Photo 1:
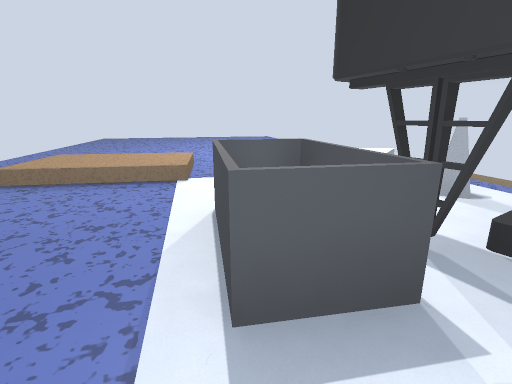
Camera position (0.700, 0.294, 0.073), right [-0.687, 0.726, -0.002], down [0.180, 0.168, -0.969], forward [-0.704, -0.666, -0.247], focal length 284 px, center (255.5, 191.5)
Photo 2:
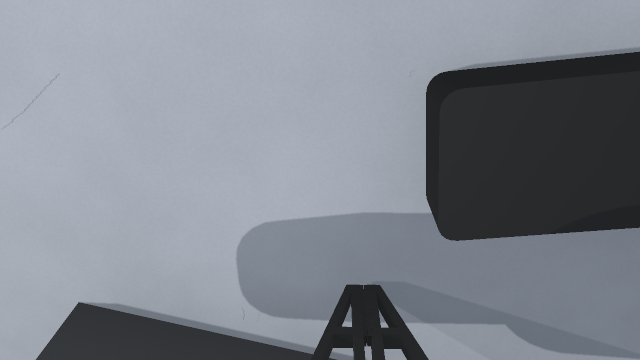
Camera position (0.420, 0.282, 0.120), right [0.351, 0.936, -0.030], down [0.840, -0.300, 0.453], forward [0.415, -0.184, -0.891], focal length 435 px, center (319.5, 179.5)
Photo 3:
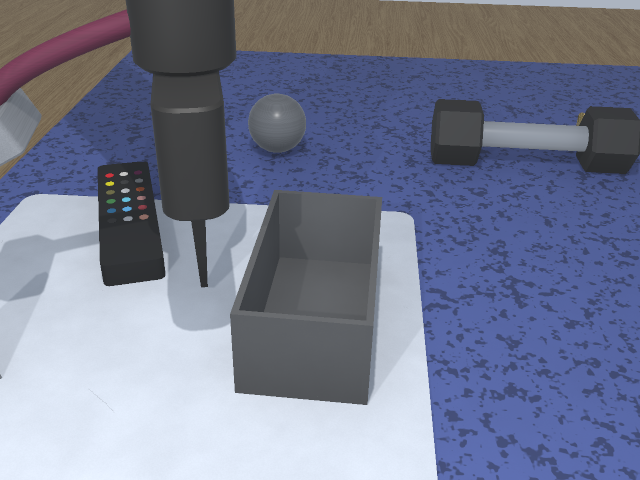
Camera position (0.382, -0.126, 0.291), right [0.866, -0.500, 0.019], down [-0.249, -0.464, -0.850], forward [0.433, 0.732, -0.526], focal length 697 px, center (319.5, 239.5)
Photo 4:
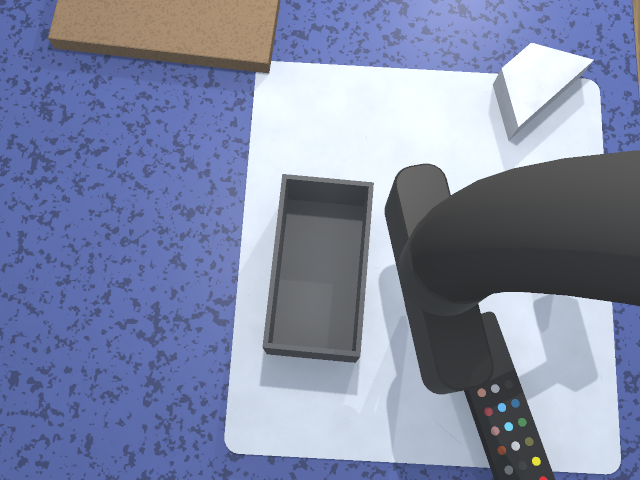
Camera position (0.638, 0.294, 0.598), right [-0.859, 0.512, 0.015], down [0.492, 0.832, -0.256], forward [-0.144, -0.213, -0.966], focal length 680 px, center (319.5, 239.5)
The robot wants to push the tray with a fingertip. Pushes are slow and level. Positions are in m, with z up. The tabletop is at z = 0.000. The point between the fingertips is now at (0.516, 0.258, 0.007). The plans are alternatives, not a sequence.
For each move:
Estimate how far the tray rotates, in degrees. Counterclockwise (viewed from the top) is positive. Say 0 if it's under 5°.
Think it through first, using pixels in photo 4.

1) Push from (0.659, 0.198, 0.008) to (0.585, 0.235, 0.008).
Center of mass: (319, 271)
Path: (232, 335) to (327, 327)
Looking along the push, its line passes 0.047 m right of the center of mass.
Pushing on the right turns it counterclockwise.
Answer: 33

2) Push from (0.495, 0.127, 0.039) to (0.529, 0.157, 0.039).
Center of mass: (319, 271)
Path: (353, 165) to (337, 211)
The line of the push goes through the center of mass.
That leaves almost no lever to turn it.
Answer: 0
